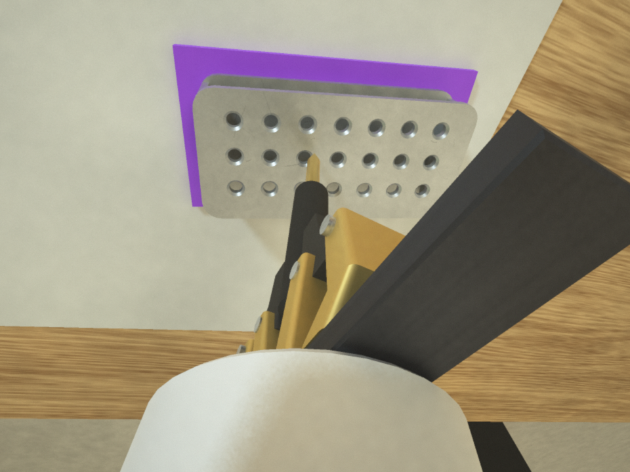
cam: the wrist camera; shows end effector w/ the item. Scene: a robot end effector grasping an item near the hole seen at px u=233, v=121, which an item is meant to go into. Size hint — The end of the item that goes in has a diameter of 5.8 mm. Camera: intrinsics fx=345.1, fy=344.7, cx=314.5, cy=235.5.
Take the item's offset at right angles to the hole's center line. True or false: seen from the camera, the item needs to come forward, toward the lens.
True
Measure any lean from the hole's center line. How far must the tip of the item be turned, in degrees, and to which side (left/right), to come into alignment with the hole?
11 degrees, left
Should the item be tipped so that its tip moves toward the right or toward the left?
Its tip should move toward the left.
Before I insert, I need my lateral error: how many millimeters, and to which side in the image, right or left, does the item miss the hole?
33.5 mm, right
